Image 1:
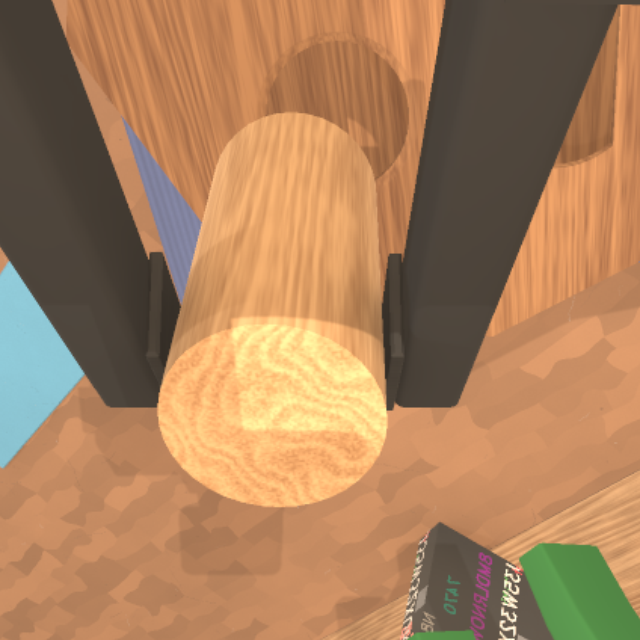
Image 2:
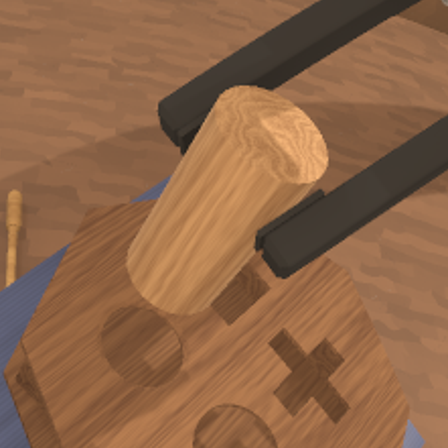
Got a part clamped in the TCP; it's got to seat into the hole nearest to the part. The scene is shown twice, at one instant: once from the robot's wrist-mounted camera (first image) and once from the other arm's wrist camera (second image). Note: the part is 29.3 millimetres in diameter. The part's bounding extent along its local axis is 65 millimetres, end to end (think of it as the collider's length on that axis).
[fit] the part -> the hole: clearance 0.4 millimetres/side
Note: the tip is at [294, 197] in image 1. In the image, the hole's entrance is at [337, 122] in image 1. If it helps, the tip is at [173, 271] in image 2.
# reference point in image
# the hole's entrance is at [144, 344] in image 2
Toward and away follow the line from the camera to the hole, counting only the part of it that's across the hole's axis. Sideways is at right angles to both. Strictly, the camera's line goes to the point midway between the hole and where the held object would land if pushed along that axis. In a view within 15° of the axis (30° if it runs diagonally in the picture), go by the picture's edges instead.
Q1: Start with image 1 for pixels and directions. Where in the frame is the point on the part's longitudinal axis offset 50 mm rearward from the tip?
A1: [279, 356]
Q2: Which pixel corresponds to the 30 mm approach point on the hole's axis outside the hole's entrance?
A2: [340, 180]
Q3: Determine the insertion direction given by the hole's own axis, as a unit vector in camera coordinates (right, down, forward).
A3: [-0.03, -0.70, 0.72]
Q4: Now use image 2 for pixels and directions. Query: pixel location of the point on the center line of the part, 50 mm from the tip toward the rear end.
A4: [245, 170]
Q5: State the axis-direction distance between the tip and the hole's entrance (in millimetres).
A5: 37.0 mm
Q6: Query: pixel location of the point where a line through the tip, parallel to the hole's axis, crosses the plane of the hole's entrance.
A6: [129, 325]
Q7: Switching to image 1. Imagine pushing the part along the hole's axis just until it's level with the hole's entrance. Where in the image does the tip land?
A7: [298, 123]
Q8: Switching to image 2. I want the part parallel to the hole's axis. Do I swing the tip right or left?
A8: Left
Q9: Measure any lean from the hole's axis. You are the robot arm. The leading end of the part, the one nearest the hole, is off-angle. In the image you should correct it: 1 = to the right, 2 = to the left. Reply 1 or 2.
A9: 2
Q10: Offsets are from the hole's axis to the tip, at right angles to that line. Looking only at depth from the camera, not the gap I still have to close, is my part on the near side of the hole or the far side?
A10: It's on the far side.
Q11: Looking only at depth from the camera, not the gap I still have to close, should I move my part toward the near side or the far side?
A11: Toward the near side.
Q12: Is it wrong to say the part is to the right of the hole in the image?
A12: Yes
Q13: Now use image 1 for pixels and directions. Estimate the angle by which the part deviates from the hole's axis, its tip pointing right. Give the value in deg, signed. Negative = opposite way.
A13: 1
